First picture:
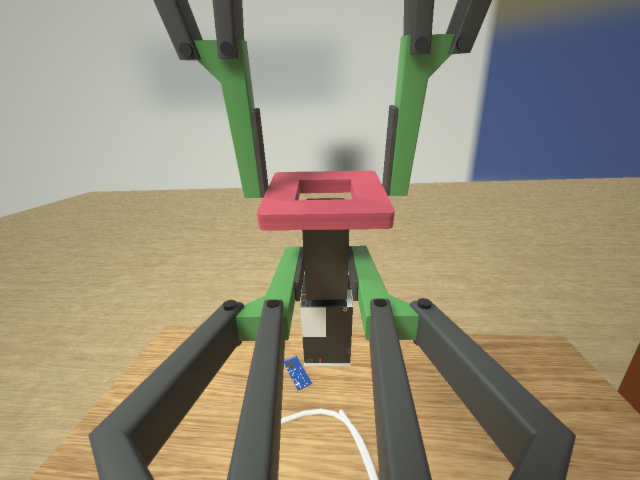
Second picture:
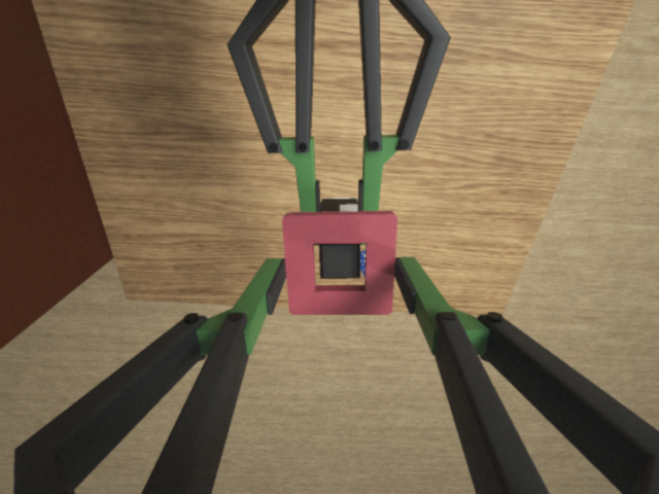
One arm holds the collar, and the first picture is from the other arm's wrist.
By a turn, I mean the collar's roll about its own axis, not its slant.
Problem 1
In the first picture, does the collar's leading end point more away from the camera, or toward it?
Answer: away
